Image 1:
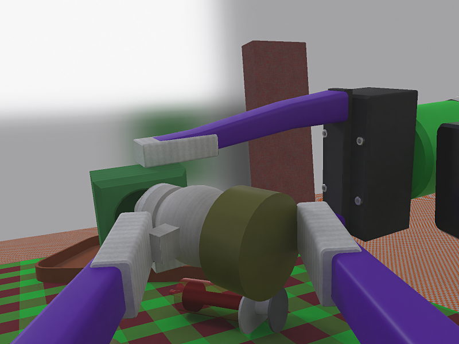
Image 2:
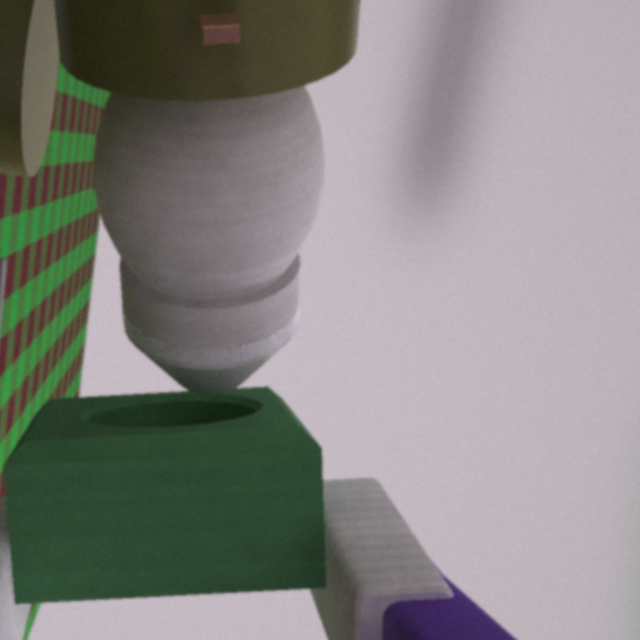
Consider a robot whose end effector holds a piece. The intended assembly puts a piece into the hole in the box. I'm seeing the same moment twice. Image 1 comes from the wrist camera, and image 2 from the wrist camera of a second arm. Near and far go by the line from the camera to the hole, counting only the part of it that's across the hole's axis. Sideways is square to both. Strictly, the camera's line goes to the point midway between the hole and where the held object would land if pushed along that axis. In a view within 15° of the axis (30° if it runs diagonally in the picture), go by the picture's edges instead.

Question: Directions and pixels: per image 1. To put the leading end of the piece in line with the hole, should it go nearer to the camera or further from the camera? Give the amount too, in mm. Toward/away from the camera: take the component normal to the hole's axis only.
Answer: Further, 5.7 mm

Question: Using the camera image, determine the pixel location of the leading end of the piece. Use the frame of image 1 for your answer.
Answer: (144,209)

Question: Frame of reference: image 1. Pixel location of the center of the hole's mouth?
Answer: (144,218)

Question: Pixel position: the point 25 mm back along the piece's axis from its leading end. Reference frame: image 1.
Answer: (188,222)

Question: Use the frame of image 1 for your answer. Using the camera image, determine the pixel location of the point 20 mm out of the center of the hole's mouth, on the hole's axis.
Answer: (155,236)

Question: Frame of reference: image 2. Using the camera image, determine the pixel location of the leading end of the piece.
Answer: (210,373)

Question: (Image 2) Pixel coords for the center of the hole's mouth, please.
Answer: (171,409)

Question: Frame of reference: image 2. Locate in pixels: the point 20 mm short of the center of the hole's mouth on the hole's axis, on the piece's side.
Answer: (163,269)

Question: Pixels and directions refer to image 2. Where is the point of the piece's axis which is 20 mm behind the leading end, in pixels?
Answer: (209,250)

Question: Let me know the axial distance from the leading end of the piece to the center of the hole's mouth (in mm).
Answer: 4.8 mm

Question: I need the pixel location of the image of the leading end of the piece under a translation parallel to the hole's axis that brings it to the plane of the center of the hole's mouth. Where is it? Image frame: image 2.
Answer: (212,406)

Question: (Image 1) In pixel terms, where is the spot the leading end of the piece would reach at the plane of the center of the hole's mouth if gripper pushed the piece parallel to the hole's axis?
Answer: (142,205)

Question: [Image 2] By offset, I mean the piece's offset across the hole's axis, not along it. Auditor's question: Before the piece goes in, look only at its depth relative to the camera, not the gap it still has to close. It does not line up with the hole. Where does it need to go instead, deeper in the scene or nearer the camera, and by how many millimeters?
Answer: Nearer the camera, 0.7 mm

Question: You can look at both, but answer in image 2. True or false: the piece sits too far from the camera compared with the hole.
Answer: True
